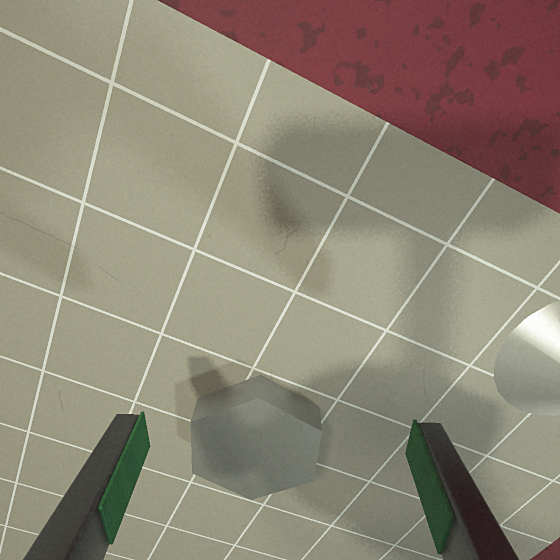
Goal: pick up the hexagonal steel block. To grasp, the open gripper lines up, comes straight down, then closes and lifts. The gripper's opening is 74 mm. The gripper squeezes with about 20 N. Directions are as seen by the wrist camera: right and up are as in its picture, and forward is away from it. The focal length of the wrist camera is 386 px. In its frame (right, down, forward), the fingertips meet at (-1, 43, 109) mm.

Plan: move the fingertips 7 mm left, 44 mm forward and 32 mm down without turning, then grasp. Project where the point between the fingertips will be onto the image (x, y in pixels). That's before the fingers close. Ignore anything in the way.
(260, 470)

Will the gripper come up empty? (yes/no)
yes

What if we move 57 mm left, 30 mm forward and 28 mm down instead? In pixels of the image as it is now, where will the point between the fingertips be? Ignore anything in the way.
(120, 475)
